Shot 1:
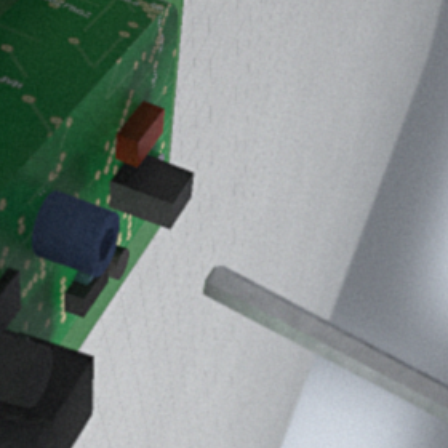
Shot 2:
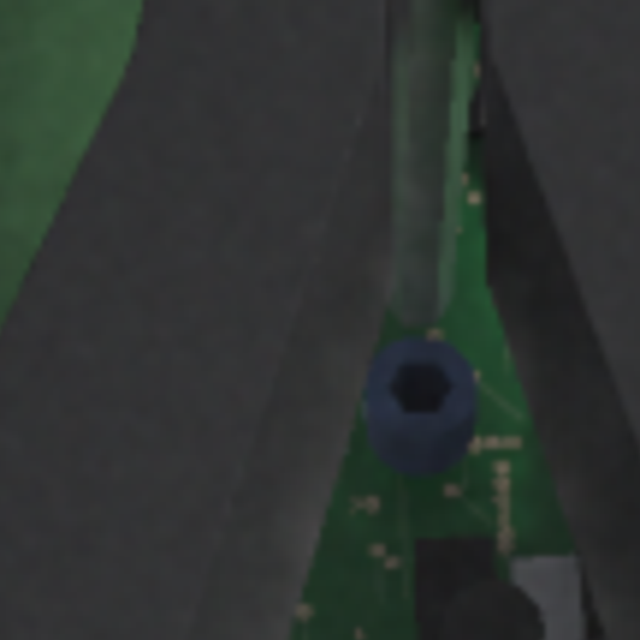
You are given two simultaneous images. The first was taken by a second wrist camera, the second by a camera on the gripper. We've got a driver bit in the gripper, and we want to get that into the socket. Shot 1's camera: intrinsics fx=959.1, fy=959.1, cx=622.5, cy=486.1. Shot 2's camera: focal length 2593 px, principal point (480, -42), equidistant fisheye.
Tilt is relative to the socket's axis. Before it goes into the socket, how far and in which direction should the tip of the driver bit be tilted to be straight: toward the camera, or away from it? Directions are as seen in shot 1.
8° toward the camera
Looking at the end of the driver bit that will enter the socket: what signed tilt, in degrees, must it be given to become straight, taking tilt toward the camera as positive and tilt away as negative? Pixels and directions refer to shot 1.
8°
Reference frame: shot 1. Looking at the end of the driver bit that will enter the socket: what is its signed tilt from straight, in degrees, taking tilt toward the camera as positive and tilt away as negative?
-8°
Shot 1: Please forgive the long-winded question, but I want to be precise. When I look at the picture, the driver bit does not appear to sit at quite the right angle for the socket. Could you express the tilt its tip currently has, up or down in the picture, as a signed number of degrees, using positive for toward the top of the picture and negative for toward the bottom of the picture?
+9°
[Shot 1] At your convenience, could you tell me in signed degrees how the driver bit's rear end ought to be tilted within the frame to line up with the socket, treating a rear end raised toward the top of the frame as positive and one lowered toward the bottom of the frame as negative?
+9°
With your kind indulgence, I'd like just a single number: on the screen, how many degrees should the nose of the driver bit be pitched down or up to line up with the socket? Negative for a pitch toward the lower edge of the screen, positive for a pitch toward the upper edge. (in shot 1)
-9°
